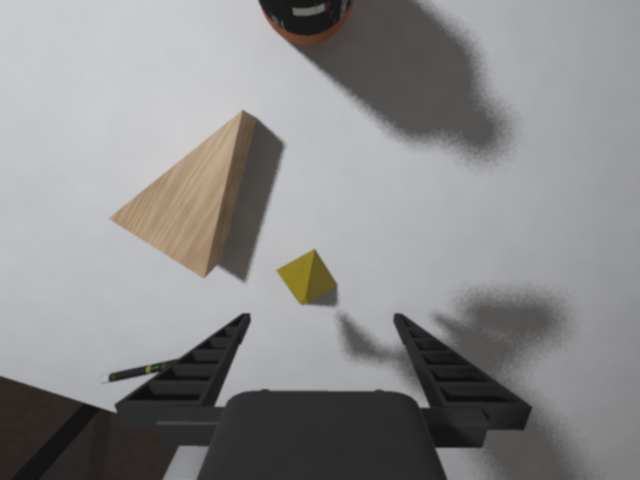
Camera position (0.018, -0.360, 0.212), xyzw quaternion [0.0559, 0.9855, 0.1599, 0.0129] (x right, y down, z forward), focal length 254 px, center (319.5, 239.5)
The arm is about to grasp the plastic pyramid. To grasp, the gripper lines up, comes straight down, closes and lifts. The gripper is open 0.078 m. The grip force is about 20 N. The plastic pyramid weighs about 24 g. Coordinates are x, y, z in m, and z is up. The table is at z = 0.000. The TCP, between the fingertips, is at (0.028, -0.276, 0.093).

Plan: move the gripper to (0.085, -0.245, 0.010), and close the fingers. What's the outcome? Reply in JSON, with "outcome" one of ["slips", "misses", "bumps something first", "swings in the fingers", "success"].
{"outcome": "bumps something first"}

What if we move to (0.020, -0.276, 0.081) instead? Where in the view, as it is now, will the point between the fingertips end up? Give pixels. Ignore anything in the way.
(335, 302)

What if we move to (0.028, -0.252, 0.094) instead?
(326, 353)
